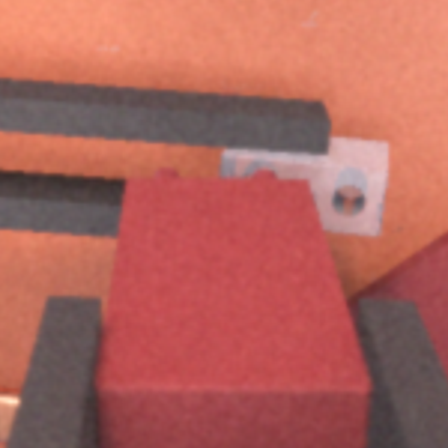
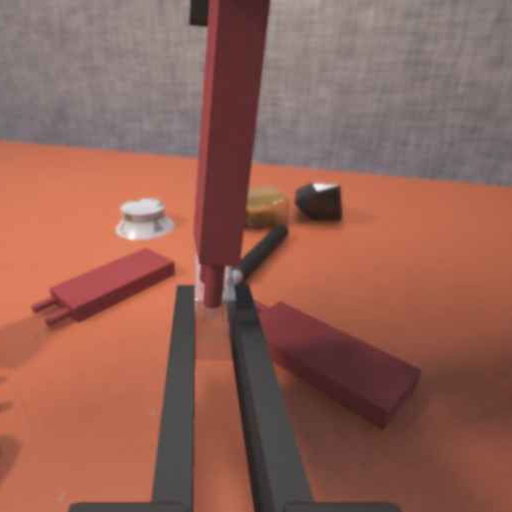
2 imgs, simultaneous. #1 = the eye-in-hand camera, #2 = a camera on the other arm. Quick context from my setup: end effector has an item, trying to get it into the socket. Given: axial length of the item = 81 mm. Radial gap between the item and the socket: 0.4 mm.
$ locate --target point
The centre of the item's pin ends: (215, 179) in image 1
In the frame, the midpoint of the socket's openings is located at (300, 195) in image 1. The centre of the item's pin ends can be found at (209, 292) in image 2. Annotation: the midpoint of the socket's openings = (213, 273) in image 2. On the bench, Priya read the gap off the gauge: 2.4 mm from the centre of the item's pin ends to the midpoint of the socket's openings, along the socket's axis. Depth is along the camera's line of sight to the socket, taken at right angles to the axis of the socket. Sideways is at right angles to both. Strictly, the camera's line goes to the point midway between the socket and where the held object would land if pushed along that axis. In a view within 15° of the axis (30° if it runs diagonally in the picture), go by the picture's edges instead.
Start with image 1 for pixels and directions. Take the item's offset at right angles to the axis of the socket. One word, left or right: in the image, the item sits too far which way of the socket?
left
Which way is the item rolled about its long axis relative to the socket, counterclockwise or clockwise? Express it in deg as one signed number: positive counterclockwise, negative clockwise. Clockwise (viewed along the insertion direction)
3
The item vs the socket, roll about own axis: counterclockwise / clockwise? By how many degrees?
3° counterclockwise
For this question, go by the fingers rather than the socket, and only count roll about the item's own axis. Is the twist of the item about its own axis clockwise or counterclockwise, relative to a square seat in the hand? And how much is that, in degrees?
0°
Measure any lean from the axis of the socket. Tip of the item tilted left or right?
Left
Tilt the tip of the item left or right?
Right
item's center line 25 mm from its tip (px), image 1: (218, 233)
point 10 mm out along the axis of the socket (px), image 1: (295, 211)
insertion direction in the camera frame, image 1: [0.18, -0.29, 0.94]
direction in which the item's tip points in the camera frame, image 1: [0.01, -0.37, 0.93]
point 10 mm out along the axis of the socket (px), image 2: (214, 245)
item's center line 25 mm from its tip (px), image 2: (217, 203)
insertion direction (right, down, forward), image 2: [0.00, 0.87, 0.50]
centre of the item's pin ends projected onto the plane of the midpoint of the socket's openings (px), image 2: (209, 300)
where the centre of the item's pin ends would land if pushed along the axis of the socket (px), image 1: (217, 176)
